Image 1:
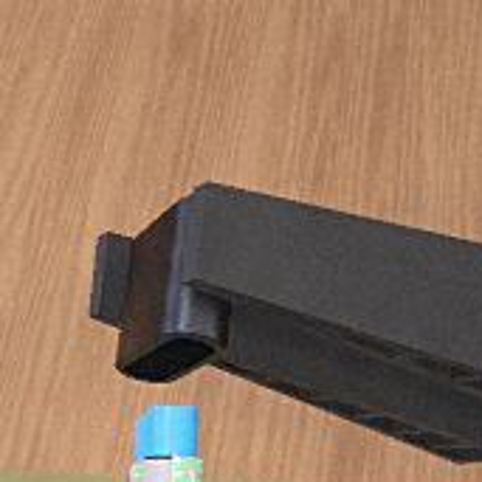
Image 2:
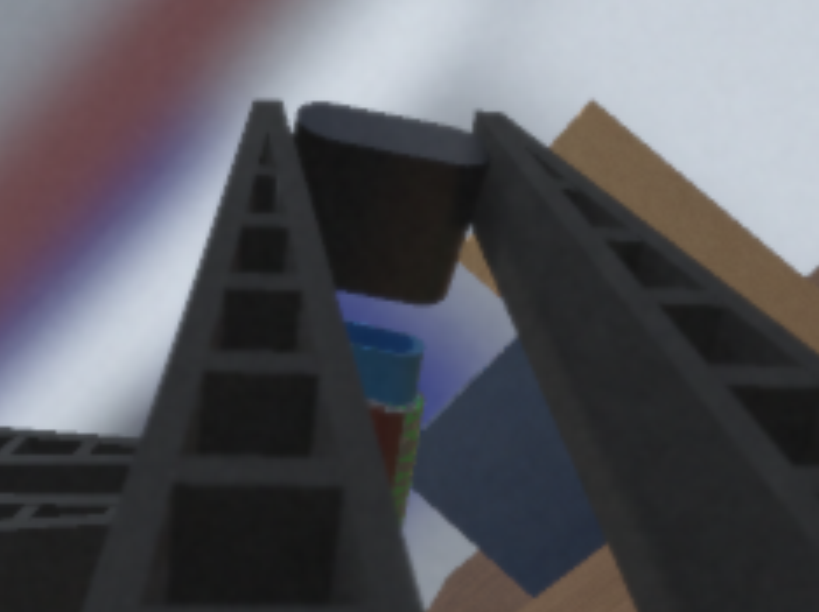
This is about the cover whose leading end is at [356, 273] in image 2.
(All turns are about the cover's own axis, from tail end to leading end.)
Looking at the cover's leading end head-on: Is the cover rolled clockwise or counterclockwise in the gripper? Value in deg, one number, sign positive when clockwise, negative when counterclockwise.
-5
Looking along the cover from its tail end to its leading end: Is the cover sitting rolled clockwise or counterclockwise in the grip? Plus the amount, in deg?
5 degrees clockwise
